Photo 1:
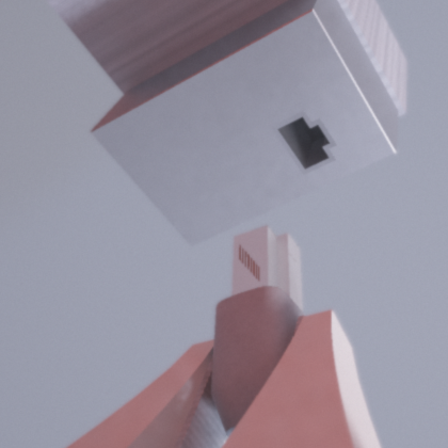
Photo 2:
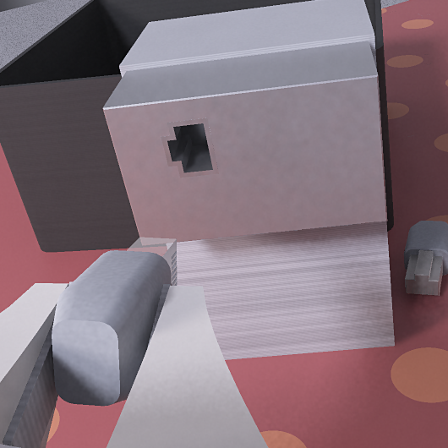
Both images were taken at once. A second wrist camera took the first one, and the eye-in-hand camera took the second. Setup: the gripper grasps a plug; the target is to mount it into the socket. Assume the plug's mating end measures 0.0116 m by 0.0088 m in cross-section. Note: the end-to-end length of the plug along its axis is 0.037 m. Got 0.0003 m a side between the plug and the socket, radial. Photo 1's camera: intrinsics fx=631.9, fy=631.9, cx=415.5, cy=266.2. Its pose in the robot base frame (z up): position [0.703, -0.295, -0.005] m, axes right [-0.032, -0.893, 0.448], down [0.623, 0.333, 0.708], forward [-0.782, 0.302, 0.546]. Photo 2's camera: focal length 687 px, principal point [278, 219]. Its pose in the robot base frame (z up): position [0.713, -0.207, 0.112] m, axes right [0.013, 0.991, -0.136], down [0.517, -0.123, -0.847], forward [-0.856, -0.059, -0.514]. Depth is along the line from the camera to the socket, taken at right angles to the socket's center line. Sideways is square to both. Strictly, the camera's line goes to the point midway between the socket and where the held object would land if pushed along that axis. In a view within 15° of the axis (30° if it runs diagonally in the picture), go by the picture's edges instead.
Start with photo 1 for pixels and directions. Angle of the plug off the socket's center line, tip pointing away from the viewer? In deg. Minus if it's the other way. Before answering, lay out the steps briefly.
Tip at [266, 248]
20 mm back along its center line: [267, 341]
If it were straight, that would be at [243, 322]
The difference has a component of 15.2 px away from the viewer
At about 4.45 px/mm, that's 15.2 / 4.45 = 3.4 mm
Its rear end leans asin(3.4 / 20) = 10° that way, so its tip points toward the viewer
Answer: -10
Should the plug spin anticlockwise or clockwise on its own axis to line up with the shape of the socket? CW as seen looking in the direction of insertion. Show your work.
Across its tip, its midline runs from [244, 255] to [288, 241]
Matched to the socket, that would run from [246, 257] to [286, 239]
So it's rolled about 8° clockwise
Answer: Anticlockwise
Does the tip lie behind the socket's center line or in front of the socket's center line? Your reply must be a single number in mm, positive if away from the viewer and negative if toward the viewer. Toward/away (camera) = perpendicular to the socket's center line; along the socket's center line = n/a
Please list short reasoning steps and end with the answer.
Photo 1: tip at [266, 248], socket at [303, 143]
Photo 2: tip at [159, 268], socket at [193, 148]
Let g be the gap along the axis, d the offset away from photo 1's camera, and s the offset to the right in photo 1
s ≈ -1.1 mm
In photo 1 it looks 20.2 mm out along the axis: 0.47 g + 0.88 d + 0.01 s = 20.2
In photo 2 it looks 22.4 mm out along the axis: 0.45 g - 0.83 d - 0.32 s = 22.4
Solving: g = 46.0 mm, d = -1.6 mm
Answer: -1.6
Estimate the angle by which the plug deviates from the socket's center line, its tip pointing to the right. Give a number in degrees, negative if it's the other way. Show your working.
Tip at [266, 248]
20 mm back along its center line: [267, 341]
If it were straight, that would be at [243, 322]
The difference has a component of 28.5 px to the right
At about 6.36 px/mm, that's 28.5 / 6.36 = 4.5 mm
Its rear end leans asin(4.5 / 20) = 13° that way, so its tip points to the left
Answer: -13
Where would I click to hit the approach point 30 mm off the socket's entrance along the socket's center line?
[284, 210]
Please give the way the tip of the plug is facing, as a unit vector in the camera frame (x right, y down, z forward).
[-0.15, -0.77, 0.61]
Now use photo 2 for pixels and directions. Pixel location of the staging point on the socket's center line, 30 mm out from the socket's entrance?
[173, 214]
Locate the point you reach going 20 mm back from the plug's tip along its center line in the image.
[125, 312]
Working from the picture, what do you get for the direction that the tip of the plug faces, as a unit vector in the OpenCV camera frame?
[0.09, -0.27, 0.96]
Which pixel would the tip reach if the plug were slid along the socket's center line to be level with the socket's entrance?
[193, 155]
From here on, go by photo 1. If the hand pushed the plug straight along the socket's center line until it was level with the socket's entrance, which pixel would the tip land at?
[301, 136]
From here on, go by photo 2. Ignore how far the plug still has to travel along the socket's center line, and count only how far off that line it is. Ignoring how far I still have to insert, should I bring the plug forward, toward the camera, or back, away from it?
I should bring it forward.
